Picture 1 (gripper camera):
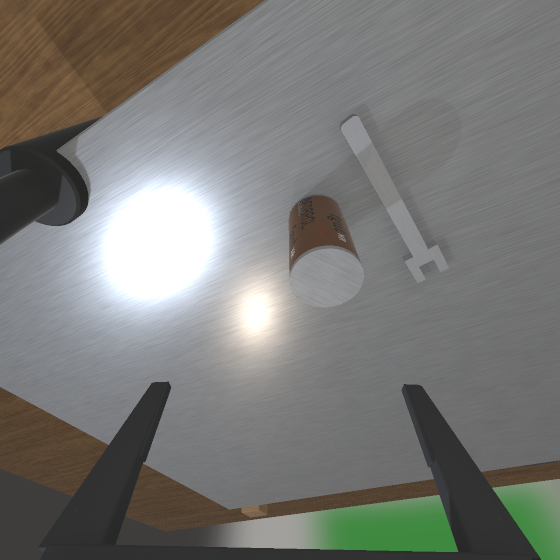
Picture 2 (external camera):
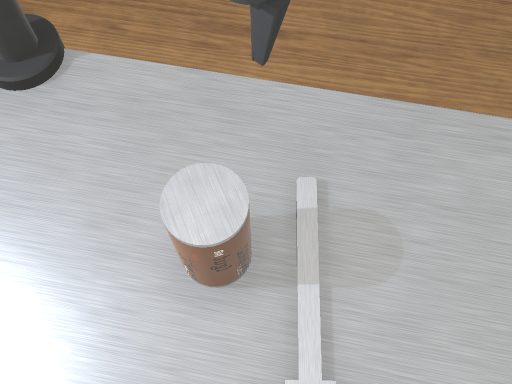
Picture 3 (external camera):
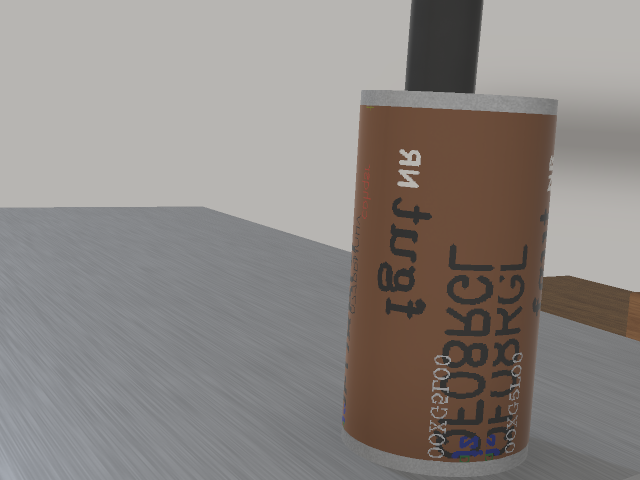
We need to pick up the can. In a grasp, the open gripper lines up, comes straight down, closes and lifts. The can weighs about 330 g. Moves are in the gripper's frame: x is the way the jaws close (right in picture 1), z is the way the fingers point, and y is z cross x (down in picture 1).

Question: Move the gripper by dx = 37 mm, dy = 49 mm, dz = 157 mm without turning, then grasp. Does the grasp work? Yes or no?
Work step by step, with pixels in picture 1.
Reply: Open fingertips: (272, 269) and (377, 269)
Their height above the table: 100 mm
Way in: clear.
The fingers overlap it by 22 mm from their tips.
Width at the pads: 65 mm
Once gripped, the pads press on it about 5° from head-on.
Weight: about 330 g
Center of mass: (320, 245), 3 mm horizontally from the middle of where it's gripped
The pads can hold that.
Answer: Yes

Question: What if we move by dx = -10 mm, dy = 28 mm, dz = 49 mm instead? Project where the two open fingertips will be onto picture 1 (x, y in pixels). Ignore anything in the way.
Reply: (189, 340) and (350, 341)

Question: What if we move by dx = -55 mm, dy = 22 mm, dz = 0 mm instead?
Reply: (68, 409) and (274, 411)

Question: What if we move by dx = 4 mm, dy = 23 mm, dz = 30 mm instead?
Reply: (203, 360) and (382, 361)

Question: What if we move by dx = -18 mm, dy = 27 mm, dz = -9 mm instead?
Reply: (139, 436) and (355, 439)

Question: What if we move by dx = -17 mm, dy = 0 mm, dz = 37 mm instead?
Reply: (160, 322) and (347, 323)

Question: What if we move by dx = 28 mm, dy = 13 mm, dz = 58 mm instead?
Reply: (250, 312) and (413, 313)

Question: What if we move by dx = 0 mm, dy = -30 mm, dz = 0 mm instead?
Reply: (150, 336) and (422, 338)

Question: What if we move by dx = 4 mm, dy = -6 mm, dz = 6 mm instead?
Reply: (179, 364) and (410, 366)
